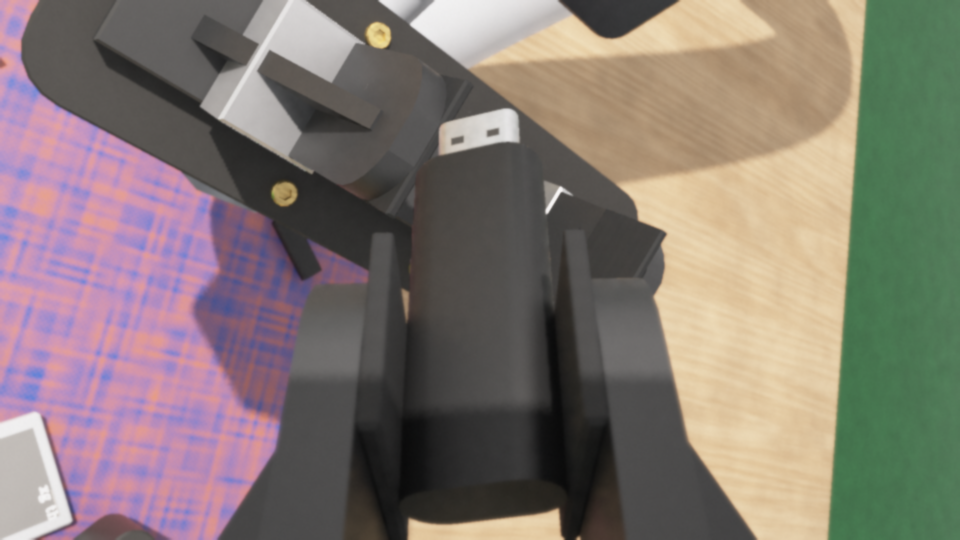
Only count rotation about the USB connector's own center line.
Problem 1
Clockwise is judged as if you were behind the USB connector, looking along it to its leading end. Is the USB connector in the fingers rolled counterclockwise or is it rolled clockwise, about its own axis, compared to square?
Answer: Counterclockwise

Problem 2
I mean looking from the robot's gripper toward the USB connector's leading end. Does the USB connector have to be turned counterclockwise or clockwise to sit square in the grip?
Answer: Clockwise
